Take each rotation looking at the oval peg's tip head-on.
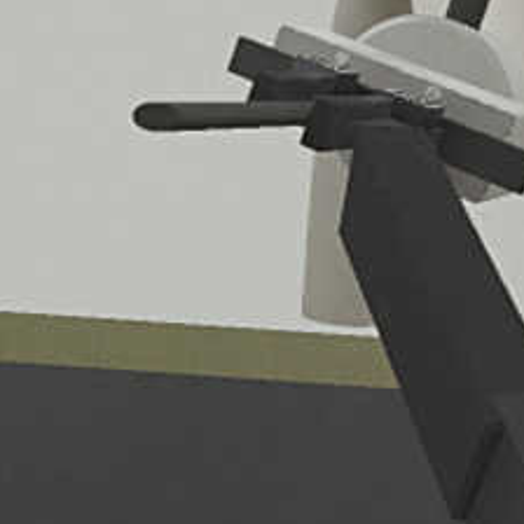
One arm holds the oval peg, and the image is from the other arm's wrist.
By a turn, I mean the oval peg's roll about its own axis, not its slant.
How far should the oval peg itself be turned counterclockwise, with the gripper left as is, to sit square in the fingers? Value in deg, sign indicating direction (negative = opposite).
-19.0
